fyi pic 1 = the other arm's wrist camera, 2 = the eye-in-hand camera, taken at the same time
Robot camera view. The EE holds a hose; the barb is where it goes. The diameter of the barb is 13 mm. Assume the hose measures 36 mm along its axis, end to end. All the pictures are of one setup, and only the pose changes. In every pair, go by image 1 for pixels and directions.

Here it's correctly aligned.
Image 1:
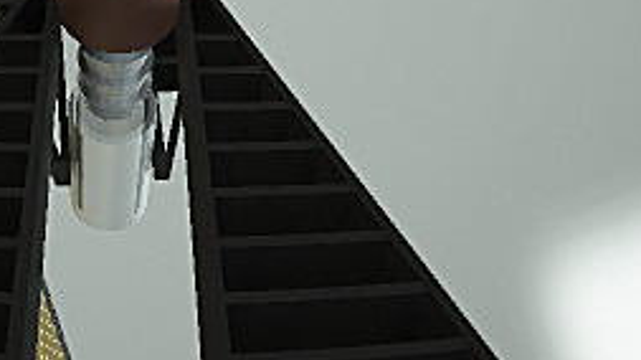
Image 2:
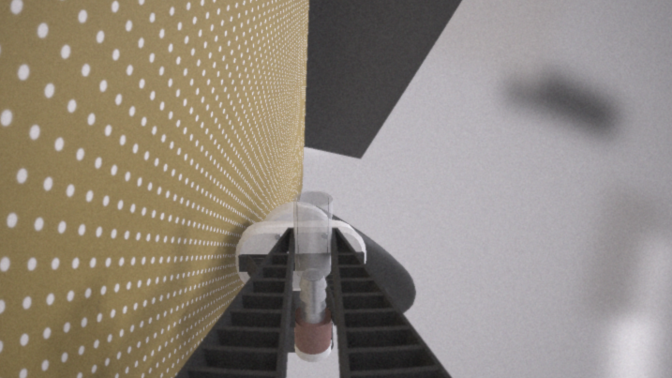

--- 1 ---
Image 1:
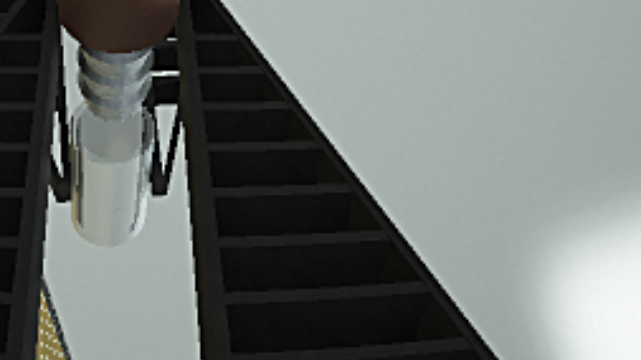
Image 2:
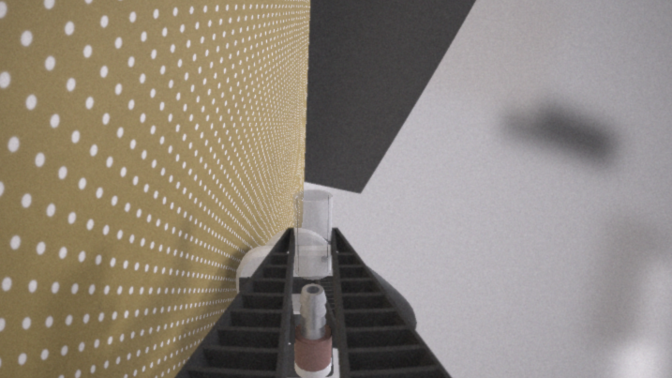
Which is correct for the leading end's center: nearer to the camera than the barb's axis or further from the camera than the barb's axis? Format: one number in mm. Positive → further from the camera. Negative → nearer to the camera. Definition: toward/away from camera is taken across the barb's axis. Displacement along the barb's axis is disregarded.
0.0
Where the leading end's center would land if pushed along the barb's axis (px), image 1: [113, 97]
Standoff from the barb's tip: 10.7 mm
